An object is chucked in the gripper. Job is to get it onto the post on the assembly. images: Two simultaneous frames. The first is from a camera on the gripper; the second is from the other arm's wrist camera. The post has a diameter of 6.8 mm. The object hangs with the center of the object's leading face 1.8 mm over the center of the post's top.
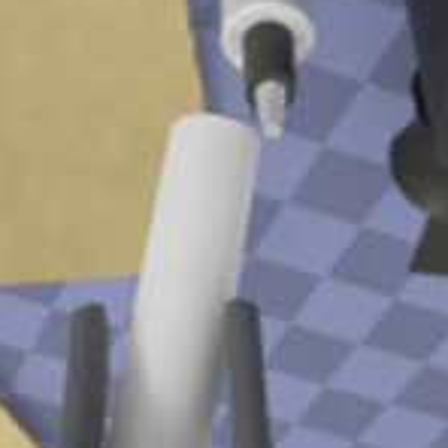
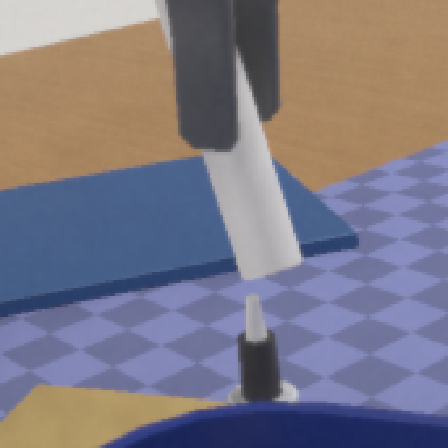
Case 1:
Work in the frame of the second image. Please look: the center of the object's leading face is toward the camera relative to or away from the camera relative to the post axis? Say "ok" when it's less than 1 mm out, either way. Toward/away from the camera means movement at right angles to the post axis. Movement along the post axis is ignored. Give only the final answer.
Away
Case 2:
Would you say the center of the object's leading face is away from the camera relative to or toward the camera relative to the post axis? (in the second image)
Away
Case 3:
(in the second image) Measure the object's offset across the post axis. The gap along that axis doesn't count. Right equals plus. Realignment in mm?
-3.7 mm
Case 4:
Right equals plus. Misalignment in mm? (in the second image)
3.7 mm
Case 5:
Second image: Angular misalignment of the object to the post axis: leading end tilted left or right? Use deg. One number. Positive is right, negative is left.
12
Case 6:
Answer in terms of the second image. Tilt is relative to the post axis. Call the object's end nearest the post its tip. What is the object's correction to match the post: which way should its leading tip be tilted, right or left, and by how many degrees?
Left, 12 degrees
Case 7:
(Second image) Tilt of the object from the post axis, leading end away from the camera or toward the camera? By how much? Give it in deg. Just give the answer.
Toward, 17°
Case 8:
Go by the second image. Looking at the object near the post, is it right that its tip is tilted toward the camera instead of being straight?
Yes
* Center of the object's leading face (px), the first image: [215, 136]
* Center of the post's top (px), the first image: [272, 130]
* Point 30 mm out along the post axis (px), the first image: [282, 336]
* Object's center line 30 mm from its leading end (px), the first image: [168, 389]
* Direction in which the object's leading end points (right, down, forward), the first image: [0.19, -0.84, 0.50]
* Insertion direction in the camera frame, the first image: [0.06, -0.64, 0.76]
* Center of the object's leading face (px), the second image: [273, 271]
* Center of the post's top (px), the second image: [252, 297]
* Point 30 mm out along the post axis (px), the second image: [233, 109]
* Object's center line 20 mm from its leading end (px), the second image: [235, 150]
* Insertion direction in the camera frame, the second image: [0.09, 0.89, 0.44]
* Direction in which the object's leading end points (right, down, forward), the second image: [0.30, 0.94, 0.16]
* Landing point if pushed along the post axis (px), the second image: [273, 281]
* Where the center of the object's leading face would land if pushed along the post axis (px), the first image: [215, 125]
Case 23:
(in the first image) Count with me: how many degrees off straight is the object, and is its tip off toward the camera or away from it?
18 degrees, toward the camera.
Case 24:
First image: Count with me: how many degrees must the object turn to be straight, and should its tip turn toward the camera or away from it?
18 degrees, away from the camera.
